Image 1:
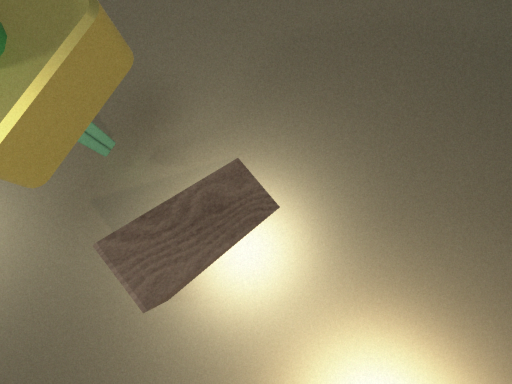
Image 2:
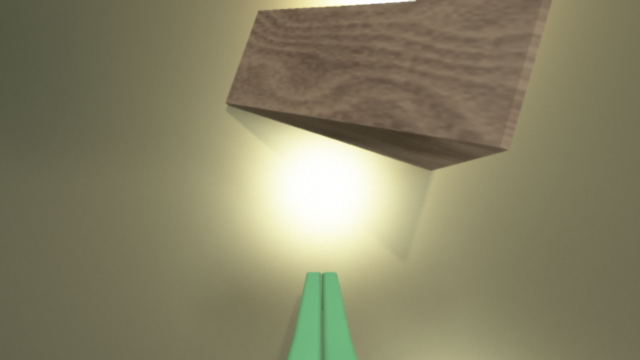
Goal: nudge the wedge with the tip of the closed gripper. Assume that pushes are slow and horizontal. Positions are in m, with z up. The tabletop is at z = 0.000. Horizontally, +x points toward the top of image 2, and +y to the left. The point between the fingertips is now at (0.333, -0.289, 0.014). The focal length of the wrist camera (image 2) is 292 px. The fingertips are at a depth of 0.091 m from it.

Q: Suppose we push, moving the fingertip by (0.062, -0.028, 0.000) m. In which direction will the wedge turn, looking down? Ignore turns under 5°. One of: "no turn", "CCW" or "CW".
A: CCW

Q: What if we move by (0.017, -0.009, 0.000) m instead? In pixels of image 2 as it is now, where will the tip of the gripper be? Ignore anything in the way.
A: (350, 222)
